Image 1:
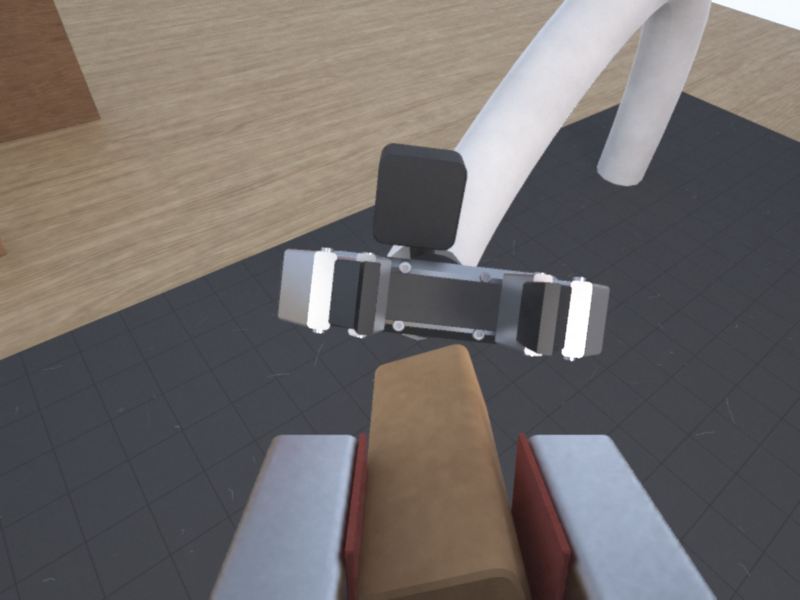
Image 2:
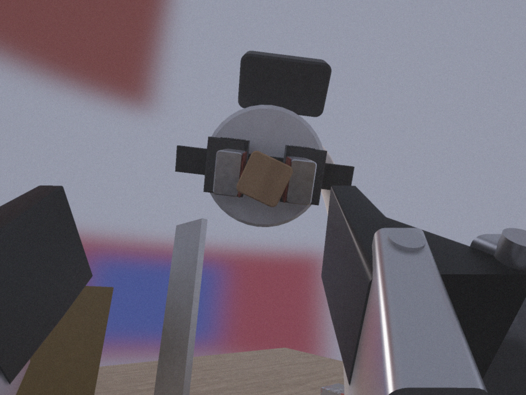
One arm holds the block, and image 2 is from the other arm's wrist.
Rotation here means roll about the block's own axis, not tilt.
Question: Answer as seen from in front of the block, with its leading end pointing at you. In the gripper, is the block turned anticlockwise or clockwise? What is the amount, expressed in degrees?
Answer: clockwise, 19°
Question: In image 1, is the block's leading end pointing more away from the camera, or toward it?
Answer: away
